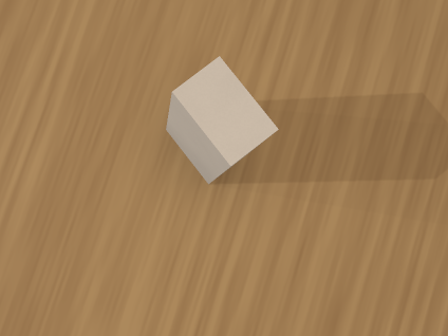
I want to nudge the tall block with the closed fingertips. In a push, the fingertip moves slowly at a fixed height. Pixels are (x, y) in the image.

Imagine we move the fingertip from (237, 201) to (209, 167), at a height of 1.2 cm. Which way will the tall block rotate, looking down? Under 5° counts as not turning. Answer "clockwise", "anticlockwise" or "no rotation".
clockwise
